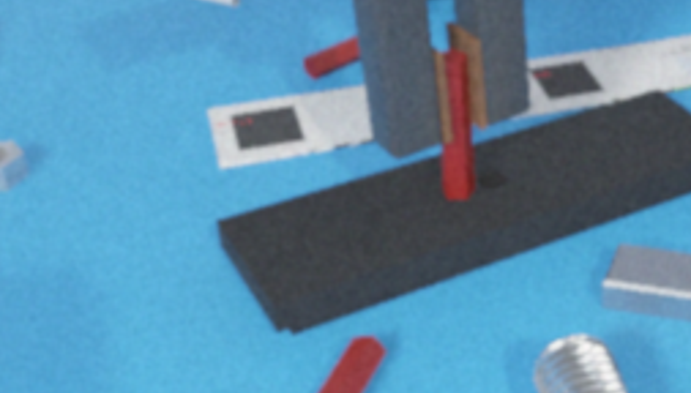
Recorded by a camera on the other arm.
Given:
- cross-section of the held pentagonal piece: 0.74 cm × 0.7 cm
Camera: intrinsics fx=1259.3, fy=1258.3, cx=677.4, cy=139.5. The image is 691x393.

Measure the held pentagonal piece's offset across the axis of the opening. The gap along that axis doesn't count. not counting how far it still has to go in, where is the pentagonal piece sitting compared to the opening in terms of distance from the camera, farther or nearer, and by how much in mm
nearer, 4.8 mm

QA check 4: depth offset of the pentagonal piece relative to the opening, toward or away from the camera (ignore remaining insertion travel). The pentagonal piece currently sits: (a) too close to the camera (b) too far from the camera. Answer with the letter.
a

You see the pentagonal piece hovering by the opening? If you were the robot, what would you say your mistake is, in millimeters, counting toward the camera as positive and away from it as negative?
+4.8 mm

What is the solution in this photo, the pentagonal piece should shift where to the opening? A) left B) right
B
